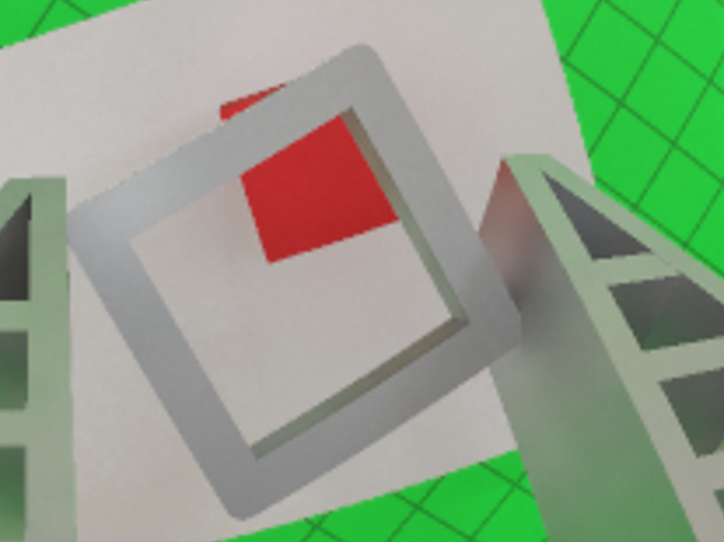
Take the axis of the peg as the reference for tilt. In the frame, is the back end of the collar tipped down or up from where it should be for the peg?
up
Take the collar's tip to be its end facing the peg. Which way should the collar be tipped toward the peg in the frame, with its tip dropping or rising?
rising
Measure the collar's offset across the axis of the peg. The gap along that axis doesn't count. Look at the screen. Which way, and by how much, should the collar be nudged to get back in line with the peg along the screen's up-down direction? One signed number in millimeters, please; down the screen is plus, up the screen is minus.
-8.0 mm
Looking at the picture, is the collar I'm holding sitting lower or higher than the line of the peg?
lower
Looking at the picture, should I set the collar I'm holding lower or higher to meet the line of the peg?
higher
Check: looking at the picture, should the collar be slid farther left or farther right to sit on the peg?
Farther right
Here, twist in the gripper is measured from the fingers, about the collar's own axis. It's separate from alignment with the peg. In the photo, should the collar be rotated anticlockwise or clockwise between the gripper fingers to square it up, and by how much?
It should be rotated 28° clockwise between the fingers.
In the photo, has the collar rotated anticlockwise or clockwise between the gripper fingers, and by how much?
It has rotated 28° anticlockwise between the fingers.
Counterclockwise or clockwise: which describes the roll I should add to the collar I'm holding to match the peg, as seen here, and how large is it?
Clockwise, 12°.
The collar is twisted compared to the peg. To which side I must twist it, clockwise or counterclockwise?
Clockwise
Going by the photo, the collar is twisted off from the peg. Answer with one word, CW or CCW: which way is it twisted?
CCW
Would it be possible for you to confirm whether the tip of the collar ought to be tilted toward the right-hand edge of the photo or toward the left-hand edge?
It ought to be tilted toward the right-hand edge.
